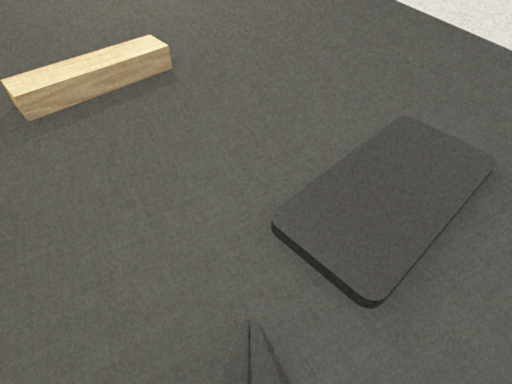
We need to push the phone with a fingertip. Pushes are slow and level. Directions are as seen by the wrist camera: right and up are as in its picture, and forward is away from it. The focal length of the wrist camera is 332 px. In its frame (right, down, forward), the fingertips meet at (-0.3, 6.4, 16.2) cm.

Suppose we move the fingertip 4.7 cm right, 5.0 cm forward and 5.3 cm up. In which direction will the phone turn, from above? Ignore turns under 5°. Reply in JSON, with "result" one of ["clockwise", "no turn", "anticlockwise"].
{"result": "clockwise"}

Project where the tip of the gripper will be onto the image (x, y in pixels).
(323, 209)

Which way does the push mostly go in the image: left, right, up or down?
up

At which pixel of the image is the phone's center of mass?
(391, 190)

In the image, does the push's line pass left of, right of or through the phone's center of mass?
Left of it
